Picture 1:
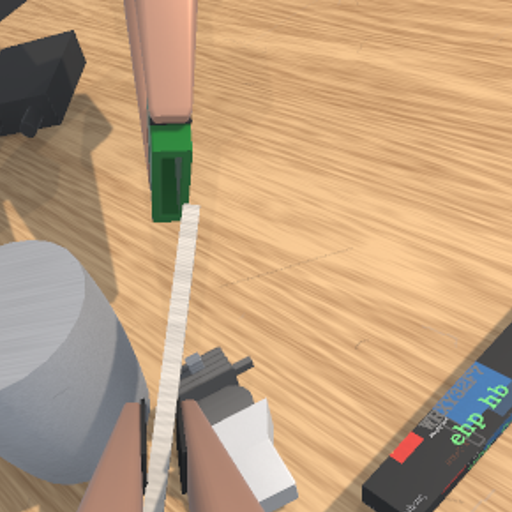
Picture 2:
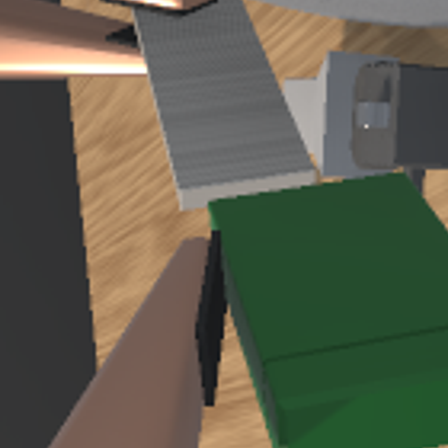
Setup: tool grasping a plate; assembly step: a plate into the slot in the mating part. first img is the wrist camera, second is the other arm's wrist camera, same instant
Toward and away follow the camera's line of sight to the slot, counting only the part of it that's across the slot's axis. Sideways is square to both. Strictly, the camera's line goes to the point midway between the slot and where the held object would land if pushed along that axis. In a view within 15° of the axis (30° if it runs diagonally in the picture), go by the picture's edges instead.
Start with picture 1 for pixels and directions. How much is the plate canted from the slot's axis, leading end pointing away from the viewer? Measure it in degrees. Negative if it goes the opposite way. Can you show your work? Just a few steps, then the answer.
If it were straight, the plate would be seen about 54° from end-on
It's seen about 53° from end-on
Its rear end leans 54 - 53 = 1° toward the viewer, so its leading end points away from the viewer
Final answer: 1
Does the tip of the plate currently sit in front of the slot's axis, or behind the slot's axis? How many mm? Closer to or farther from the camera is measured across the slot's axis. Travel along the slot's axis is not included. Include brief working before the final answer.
Picture 1: leading end at (189, 231), slot at (170, 189)
Picture 2: leading end at (248, 190), slot at (310, 219)
Let g be the gap along the axis, d the offset away from picture 1's camera, and s the offset to the right in picture 1
s ≈ 4.1 mm
In picture 1 it looks 10.3 mm out along the axis: 0.76 g + 0.65 d - 0.01 s = 10.3
In picture 2 it looks -6.5 mm across the axis (right is positive): 0.9 d - 0.43 s = -6.5
Solving: g = 18.1 mm, d = -5.3 mm
Final answer: 5.3 mm in front
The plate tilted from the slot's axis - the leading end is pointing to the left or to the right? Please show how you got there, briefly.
Leading end at (189, 231)
50 mm back along its center line: (166, 416)
If it were straight, that would be at (202, 418)
The difference has a component of 36.1 px to the left
At about 4.38 px/mm, that's 36.1 / 4.38 = 8.2 mm
Its rear end leans asin(8.2 / 50) = 9° that way, so its leading end points to the right
Final answer: right
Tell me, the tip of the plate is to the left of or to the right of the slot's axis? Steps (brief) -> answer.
Leading end at (189, 231), slot at (170, 189)
Gap along the axis ≈ 17.9 mm
Pushed straight in, it lands at (185, 174)
Its miss has a component of 15.3 px to the right
Scale that way ≈ 3.72 px/mm
Offset = 15.3 / 3.72 = 4.1 mm
Final answer: right
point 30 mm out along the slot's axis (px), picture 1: (176, 285)
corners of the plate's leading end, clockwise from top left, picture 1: (183, 203), (200, 204), (194, 257), (179, 255)
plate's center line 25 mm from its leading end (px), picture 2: (219, 104)
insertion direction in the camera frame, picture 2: [0.25, 0.53, -0.81]
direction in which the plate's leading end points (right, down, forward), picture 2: [0.25, 0.66, -0.71]
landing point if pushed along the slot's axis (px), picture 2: (273, 248)
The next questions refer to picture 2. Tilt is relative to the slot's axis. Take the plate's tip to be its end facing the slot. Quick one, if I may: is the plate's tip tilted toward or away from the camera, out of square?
Away
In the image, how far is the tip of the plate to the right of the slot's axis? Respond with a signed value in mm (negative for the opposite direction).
-6.4
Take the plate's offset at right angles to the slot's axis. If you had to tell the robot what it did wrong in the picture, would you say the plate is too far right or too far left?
I'd say it's too far left.
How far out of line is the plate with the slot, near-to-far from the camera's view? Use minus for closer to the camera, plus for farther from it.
+1.8 mm
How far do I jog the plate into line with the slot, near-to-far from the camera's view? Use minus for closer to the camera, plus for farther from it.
-1.8 mm
